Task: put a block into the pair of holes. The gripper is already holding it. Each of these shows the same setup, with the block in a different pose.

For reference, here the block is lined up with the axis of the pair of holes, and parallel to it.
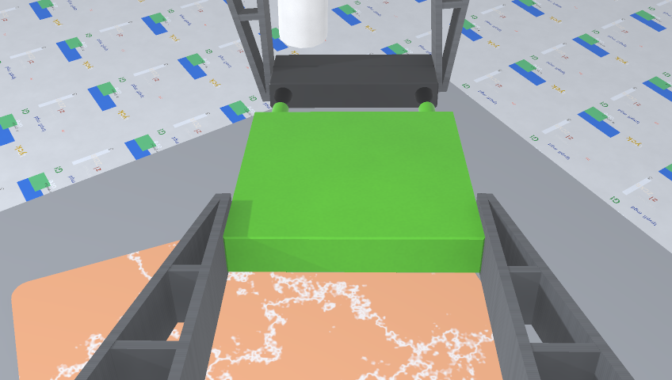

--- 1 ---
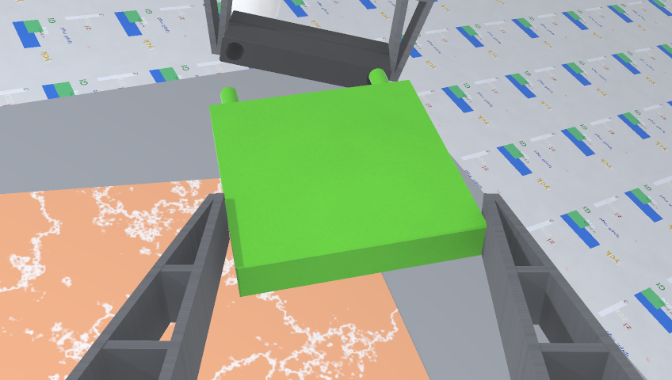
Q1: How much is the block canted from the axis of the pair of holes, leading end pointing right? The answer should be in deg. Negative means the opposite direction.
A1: -15

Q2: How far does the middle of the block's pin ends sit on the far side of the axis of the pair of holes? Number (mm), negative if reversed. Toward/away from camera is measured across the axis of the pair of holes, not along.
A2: -0.1
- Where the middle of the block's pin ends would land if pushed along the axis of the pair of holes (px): [306, 66]

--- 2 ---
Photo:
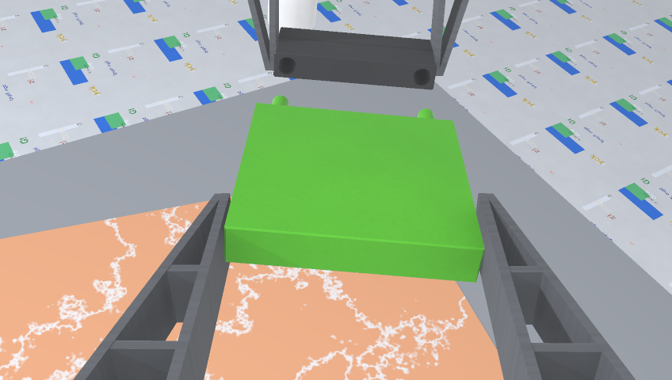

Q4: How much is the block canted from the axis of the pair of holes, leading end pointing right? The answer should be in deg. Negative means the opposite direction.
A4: 0

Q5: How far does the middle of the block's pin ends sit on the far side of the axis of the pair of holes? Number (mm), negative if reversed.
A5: 3.1
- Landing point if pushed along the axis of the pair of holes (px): [353, 79]

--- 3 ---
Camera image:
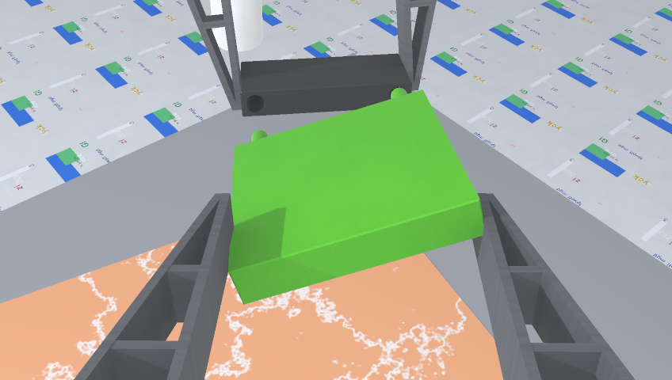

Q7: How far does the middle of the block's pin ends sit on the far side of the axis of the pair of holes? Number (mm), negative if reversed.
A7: 3.0
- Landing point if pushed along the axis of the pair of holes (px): [327, 108]

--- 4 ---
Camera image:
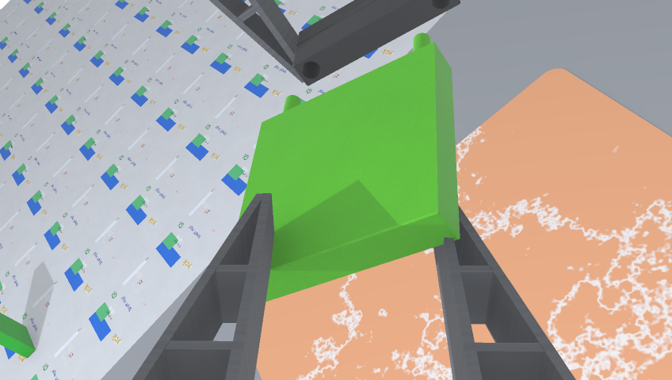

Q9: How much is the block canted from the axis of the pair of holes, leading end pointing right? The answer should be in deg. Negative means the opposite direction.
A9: 2

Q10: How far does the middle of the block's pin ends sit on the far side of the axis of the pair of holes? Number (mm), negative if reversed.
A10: 7.6
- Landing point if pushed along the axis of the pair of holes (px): [355, 57]
